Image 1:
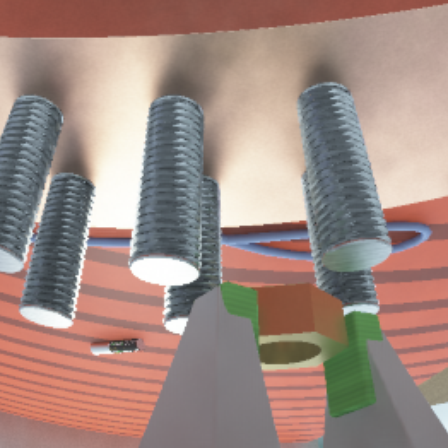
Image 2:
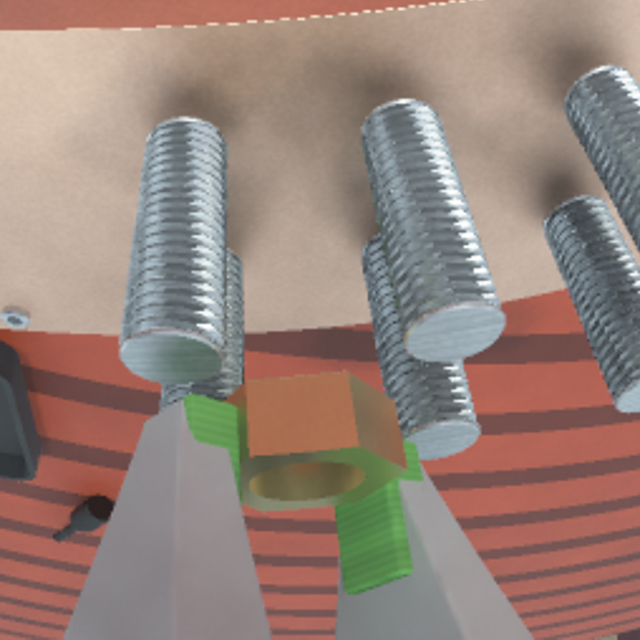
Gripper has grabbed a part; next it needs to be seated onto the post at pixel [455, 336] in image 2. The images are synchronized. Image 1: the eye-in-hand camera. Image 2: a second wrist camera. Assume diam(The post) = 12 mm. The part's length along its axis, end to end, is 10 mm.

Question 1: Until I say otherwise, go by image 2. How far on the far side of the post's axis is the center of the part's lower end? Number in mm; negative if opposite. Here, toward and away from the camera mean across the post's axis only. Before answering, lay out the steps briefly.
Image 2: leading end at (299, 410), post at (455, 336)
Image 1: leading end at (279, 306), post at (193, 327)
Let g be the gap along the axis, d the offset away from image 2's camera, and s the offset to the right in image 2
s ≈ -18.6 mm
In image 2 it looks 5.0 mm out along the axis: 0.84 g + 0.54 d + 0.06 s = 5.0
In image 1 it looks -4.4 mm out along the axis: 0.94 g - 0.33 d + 0.09 s = -4.4
Solving: g = 0.7 mm, d = 10.2 mm
=> +10.2
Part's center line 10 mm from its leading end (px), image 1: (282, 352)
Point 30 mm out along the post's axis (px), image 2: (515, 571)
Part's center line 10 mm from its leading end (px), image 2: (307, 481)
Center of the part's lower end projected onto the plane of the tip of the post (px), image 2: (299, 405)
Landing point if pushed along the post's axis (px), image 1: (279, 302)
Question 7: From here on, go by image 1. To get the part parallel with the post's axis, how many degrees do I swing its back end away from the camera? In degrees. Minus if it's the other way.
+3
